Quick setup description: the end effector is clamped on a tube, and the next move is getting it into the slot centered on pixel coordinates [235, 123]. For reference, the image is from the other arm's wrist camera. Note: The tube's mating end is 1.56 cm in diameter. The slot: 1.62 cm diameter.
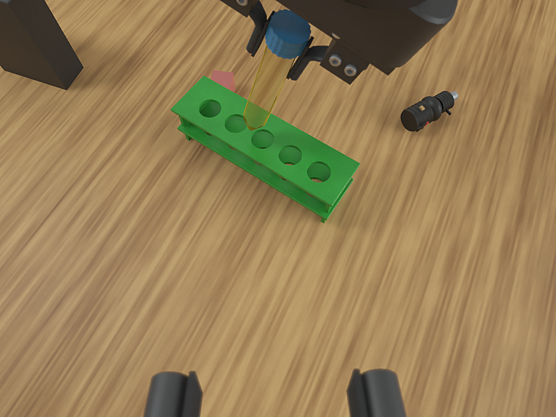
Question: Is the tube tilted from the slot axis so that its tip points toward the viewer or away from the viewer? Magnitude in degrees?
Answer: Away, 7°

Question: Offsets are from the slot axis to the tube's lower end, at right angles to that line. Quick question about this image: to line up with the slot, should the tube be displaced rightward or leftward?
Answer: It should be displaced leftward.

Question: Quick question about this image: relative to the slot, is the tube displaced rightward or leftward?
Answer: It's displaced rightward.

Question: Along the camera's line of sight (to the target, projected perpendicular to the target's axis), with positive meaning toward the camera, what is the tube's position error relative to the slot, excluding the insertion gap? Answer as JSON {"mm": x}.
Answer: {"mm": 12.6}

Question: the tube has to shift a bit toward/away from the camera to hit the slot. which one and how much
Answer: away, 12.6 mm

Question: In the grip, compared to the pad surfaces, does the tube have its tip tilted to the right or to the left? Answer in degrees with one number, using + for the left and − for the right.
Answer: -5

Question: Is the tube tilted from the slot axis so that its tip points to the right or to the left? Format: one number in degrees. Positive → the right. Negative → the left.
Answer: -13
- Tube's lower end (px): (250, 128)
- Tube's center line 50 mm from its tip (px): (268, 82)
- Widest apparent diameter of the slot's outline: 23 px
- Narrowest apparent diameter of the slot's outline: 19 px
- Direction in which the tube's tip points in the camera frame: [-0.26, 0.31, 0.91]
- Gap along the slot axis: 10.4 mm
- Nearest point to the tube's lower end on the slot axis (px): (234, 114)
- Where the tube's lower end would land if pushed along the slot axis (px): (251, 137)
